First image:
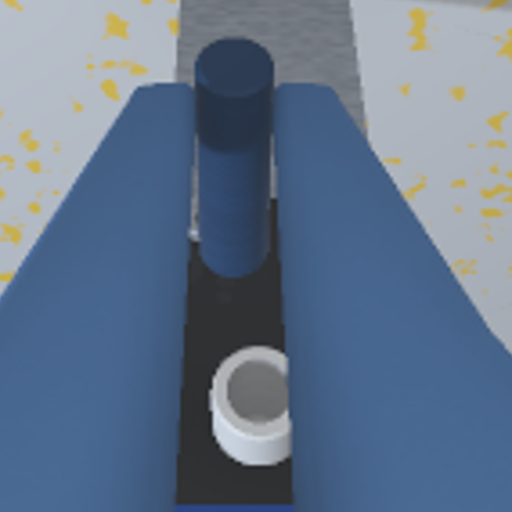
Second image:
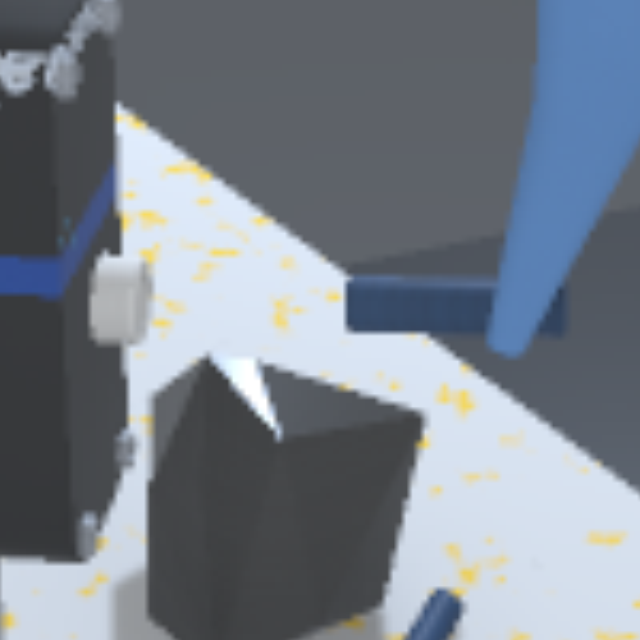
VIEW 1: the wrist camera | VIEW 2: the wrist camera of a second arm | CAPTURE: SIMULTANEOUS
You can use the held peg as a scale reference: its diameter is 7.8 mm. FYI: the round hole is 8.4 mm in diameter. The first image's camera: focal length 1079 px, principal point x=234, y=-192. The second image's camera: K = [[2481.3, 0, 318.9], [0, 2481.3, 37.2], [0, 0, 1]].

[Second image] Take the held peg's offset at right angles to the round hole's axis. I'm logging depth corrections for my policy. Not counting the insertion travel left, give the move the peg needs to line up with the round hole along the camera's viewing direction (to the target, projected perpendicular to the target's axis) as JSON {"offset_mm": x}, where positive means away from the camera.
{"offset_mm": -3.0}

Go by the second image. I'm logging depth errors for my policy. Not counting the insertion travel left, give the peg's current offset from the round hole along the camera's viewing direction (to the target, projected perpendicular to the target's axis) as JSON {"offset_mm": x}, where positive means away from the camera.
{"offset_mm": 3.0}

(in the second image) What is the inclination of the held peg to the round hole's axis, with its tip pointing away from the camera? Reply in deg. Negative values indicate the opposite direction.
1

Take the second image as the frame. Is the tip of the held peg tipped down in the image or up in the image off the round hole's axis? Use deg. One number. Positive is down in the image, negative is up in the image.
2

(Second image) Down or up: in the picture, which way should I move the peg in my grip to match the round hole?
down

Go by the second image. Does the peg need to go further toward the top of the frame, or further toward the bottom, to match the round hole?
Further toward the bottom
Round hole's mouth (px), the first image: x=259, y=390
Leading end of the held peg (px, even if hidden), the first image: x=233, y=248
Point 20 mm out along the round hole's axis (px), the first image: x=261, y=294
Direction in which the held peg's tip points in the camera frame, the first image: [0.00, 0.83, 0.56]
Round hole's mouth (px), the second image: x=143, y=300
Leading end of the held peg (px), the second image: x=347, y=303
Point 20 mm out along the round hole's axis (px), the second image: x=285, y=309
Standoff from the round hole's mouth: 0.0282 m
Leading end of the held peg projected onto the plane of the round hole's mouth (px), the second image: x=148, y=291
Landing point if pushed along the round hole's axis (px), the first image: x=233, y=388

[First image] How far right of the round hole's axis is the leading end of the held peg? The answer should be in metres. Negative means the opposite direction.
-0.0032

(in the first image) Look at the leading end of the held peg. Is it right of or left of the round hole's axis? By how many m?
Left, 0.0032 m

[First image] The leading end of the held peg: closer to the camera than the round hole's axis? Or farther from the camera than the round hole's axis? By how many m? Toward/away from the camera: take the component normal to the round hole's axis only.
Farther, 0.0001 m

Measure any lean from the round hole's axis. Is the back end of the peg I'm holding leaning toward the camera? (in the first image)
Yes.

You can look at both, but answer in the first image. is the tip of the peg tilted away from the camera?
yes
